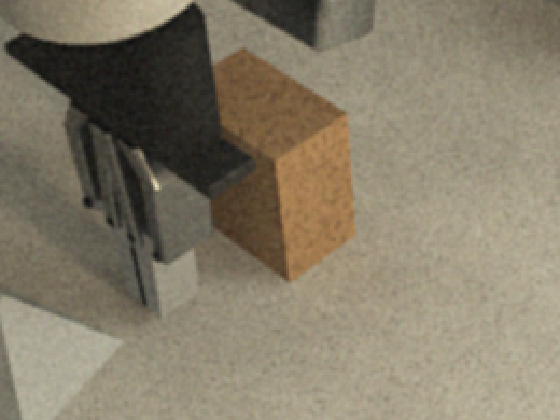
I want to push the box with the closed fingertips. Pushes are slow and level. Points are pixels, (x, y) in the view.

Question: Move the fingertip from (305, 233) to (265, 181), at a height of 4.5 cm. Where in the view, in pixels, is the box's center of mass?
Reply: (266, 165)

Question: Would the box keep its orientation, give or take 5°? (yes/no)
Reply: no
